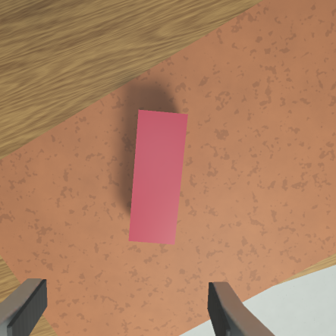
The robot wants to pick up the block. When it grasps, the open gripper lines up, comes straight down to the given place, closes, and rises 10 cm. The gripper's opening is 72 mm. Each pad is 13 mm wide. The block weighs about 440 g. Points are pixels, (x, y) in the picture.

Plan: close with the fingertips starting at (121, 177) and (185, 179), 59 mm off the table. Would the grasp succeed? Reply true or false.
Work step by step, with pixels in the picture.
Way in: clear.
The fingers overlap it by 3 mm from their tips.
Width at the pads: 53 mm
Once gripped, the pads press on it head-on.
Weight: about 440 g
Center of mass: (156, 175), 2 mm horizontally from the middle of where it's gripped
The pads can hold that.
Answer: true
